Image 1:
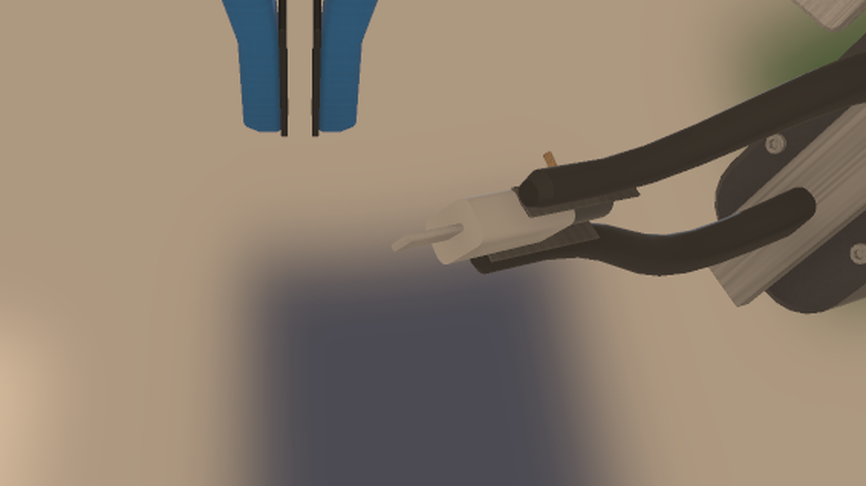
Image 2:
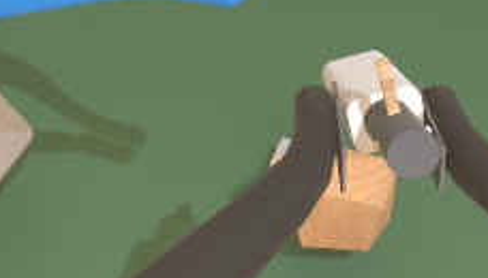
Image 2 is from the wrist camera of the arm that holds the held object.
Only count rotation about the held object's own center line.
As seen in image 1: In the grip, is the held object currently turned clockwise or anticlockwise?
Clockwise
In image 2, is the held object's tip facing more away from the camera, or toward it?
Away
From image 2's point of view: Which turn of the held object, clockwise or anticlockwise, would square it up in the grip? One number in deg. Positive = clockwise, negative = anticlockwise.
14
